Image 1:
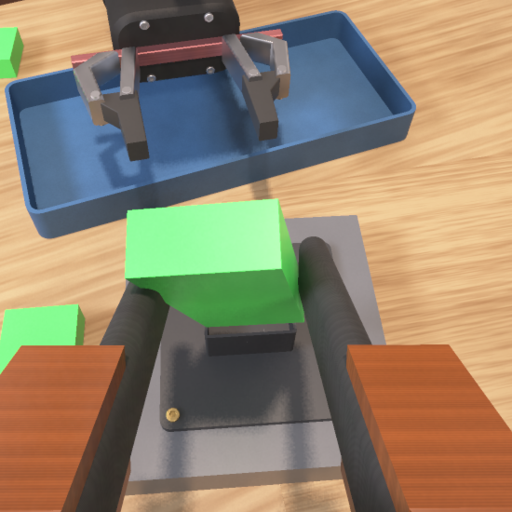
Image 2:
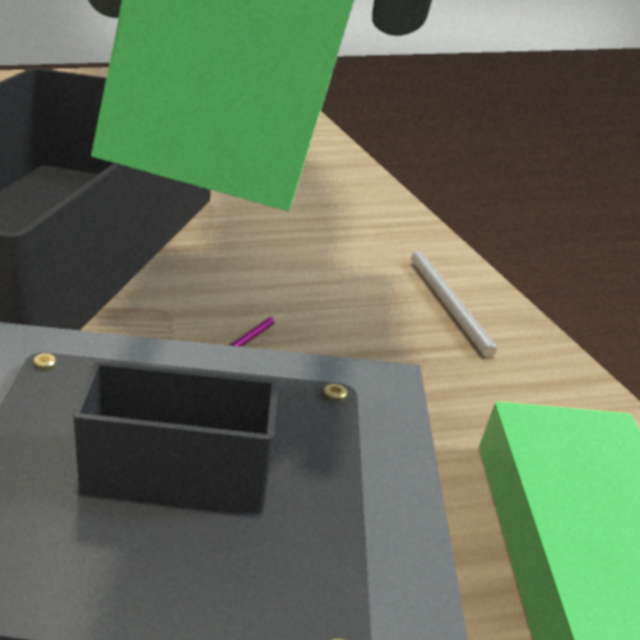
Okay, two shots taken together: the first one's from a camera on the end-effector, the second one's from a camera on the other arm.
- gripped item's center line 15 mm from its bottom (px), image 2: (218,91)
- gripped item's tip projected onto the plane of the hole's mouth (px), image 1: (251,345)
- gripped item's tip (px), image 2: (195,181)
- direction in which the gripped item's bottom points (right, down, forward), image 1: [0.15, 0.32, 0.93]
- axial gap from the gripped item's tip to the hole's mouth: 37.7 mm
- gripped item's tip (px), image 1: (254,302)

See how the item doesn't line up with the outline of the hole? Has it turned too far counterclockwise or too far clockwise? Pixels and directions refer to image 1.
clockwise

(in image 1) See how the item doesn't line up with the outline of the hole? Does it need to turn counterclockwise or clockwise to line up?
counterclockwise
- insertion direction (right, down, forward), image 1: [-0.01, 0.60, 0.80]

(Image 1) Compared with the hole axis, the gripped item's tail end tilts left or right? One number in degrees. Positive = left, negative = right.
+8.5
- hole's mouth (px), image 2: (178,397)

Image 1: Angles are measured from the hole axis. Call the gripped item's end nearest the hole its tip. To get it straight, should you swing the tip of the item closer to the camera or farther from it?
closer
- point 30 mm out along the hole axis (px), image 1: (250,278)
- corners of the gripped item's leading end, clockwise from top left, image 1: (206,283), (301,277), (304,322), (206,327)
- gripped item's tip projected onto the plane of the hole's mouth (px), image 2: (188,359)
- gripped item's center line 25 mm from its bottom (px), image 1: (243,289)
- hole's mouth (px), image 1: (249,314)

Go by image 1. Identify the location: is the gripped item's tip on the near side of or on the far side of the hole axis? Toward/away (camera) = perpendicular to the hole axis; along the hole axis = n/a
near side

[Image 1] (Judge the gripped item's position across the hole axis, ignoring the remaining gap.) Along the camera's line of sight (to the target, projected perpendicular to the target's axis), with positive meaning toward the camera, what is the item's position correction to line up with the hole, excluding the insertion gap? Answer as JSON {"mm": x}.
{"mm": -13.8}
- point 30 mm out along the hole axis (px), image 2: (183,255)

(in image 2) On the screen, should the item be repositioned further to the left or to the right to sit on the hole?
It should be repositioned further to the left.

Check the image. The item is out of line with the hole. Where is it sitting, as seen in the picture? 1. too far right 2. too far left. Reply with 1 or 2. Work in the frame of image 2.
1

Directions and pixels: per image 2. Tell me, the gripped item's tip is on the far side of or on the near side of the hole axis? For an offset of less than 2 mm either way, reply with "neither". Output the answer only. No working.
far side

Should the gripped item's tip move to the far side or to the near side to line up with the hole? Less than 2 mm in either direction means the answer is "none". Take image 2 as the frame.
near side
